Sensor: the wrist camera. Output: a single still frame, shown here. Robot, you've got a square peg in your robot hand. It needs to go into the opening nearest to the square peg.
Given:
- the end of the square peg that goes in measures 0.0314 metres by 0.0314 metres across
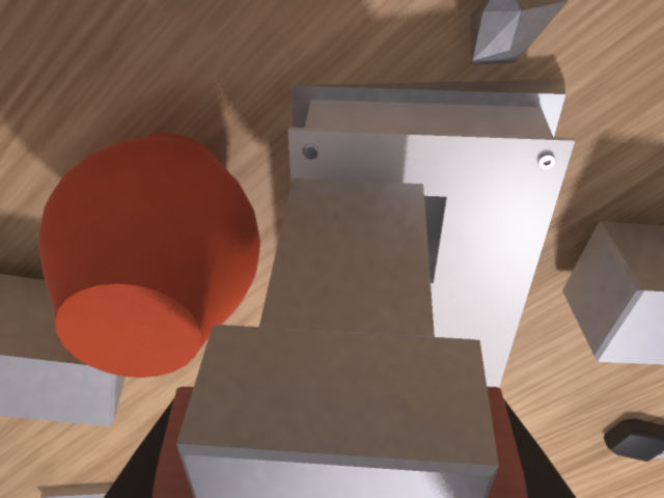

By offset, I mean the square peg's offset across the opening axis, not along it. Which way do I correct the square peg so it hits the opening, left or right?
right
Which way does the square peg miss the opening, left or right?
left
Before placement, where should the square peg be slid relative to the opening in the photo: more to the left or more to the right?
It should be slid more to the right.
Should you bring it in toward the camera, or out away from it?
Out away from it
